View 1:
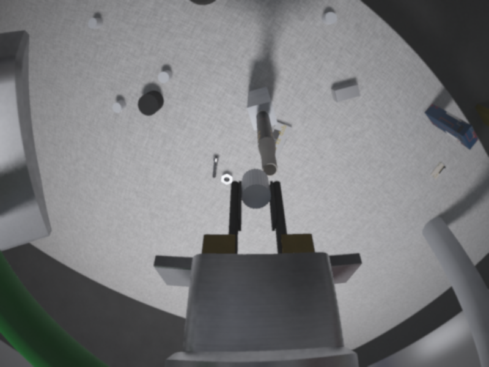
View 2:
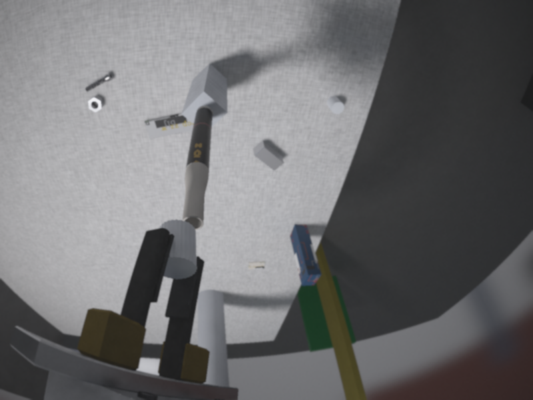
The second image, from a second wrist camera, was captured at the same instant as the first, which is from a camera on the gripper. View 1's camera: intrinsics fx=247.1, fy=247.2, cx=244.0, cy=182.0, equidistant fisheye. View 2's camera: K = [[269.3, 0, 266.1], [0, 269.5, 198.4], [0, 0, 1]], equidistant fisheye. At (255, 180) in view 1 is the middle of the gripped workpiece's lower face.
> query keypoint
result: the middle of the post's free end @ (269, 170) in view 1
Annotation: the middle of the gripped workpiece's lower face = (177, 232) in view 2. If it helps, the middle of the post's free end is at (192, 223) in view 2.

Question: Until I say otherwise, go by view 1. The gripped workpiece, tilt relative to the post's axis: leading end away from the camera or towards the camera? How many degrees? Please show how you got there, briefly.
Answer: If it were straight, the gripped workpiece would be seen about 32° from end-on
It's seen about 30° from end-on
Its rear end leans 32 - 30 = 2° towards the camera, so its leading end points away from the camera
=> Away, 2°
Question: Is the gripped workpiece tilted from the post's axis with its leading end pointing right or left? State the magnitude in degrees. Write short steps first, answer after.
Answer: Leading end at (255, 180)
10 mm back along its center line: (255, 189)
If it were straight, that would be at (255, 190)
The difference has a component of 0.5 px right
At about 1.81 px/mm, that's 0.5 / 1.81 = 0.3 mm
Its rear end leans asin(0.3 / 10) = 2° that way, so its leading end points left
=> Left, 2°
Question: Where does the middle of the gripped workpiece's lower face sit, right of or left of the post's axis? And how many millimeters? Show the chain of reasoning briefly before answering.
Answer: Leading end at (255, 180), post at (269, 170)
Gap along the axis ≈ 11.7 mm
Pushed straight on, it lands at (254, 170)
Its miss has a component of 15.1 px left
Scale that way ≈ 1.6 px/mm
Offset = 15.1 / 1.6 = 9.4 mm
=> Left, 9.4 mm
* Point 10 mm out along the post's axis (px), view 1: (271, 178)
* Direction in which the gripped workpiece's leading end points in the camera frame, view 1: [0.00, -0.50, 0.87]
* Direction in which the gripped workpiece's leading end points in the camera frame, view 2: [-0.18, -0.69, 0.70]
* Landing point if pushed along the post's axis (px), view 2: (179, 211)
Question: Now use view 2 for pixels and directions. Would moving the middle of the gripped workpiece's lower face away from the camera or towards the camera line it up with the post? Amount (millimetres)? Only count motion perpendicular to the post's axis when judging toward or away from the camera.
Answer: Away, 6.9 mm
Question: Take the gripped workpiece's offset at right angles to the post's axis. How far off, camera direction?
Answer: 6.9 mm too close to the camera.
